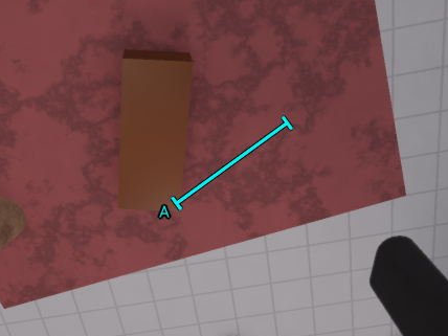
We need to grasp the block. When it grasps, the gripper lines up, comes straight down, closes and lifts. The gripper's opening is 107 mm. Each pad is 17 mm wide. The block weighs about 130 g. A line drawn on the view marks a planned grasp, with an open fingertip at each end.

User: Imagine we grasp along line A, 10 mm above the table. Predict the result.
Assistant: A finger hits the block on the way in.
